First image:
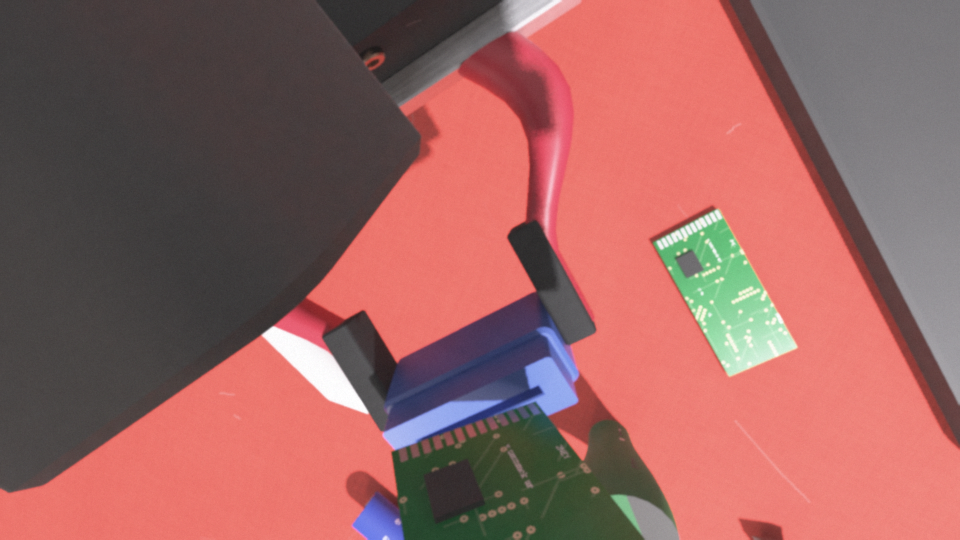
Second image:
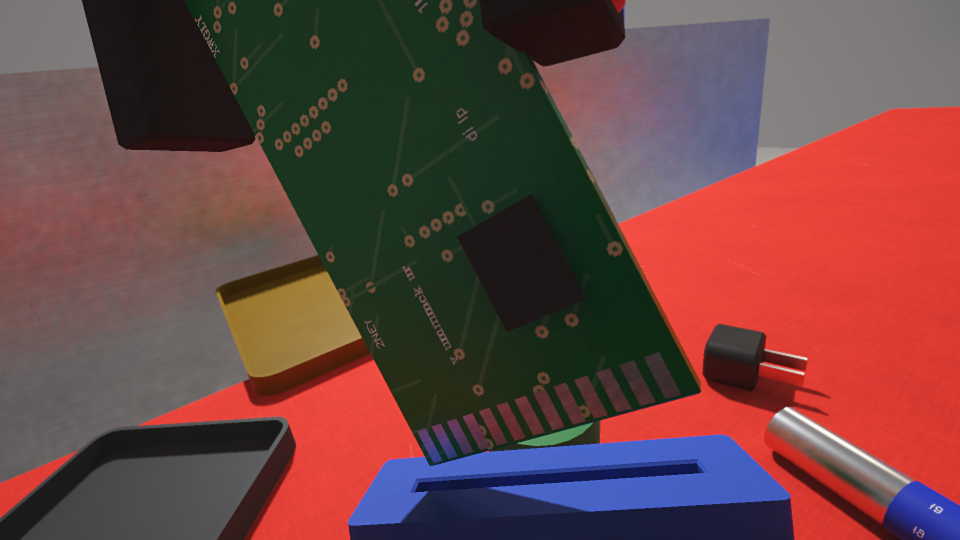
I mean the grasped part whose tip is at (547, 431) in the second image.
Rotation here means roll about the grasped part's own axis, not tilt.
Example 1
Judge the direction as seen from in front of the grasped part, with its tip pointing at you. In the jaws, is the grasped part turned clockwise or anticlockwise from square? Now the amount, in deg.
Clockwise, 1.6°
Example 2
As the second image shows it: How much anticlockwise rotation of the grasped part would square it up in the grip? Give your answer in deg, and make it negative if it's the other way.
-1.6
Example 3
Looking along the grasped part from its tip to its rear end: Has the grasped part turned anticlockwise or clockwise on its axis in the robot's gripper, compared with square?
Clockwise
